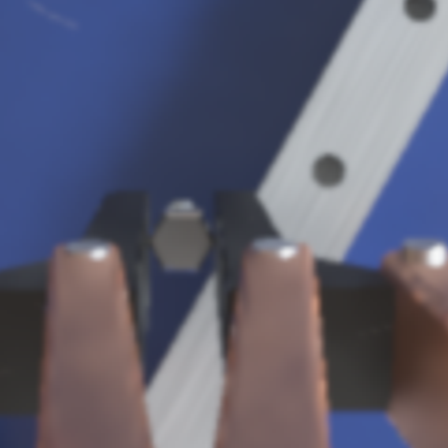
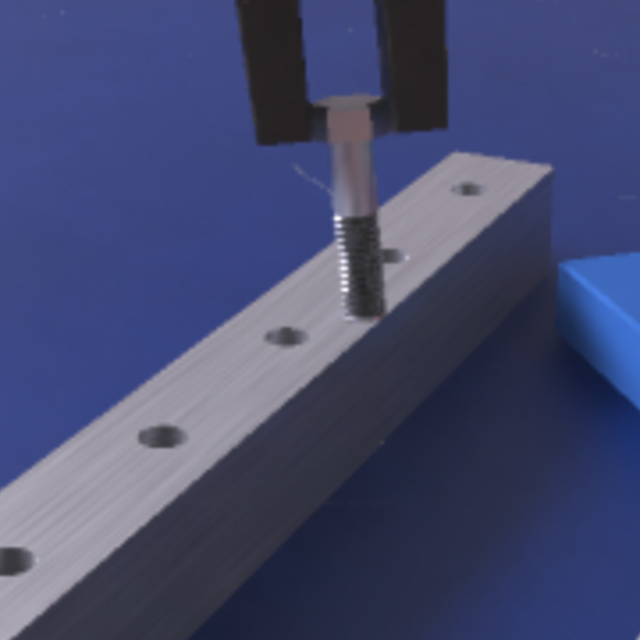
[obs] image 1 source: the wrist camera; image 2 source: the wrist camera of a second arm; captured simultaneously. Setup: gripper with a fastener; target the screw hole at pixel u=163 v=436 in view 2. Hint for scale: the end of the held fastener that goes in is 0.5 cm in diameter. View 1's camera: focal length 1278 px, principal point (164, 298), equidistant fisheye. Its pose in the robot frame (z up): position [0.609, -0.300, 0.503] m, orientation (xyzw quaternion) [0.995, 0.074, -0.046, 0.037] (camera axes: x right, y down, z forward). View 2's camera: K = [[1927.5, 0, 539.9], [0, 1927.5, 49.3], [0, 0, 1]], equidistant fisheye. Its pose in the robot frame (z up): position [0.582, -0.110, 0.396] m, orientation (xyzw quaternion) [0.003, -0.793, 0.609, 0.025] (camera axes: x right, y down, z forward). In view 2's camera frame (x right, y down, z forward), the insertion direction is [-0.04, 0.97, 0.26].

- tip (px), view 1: (181, 217)
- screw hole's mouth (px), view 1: (328, 171)
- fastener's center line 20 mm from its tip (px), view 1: (181, 237)
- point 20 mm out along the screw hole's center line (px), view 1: (332, 166)
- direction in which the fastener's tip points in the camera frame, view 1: [0.01, -0.20, 0.98]
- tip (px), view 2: (365, 316)
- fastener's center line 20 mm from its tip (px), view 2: (350, 136)
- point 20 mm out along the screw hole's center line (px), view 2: (157, 262)
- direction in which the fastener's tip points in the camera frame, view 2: [0.06, 0.99, 0.14]
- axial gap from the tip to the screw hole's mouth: 11 mm
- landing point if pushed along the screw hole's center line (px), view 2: (364, 404)
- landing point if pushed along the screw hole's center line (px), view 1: (186, 216)

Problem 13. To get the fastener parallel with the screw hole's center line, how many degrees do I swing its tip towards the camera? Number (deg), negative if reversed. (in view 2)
-8

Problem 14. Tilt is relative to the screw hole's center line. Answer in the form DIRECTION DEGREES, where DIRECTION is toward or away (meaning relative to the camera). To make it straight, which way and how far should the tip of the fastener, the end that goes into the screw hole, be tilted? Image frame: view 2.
away 8

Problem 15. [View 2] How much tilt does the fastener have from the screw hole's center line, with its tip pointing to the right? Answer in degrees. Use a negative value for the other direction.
+5

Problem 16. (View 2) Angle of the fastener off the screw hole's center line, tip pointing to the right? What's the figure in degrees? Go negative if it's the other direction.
+5

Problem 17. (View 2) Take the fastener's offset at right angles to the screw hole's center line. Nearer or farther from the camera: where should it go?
nearer

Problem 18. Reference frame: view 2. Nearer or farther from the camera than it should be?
farther
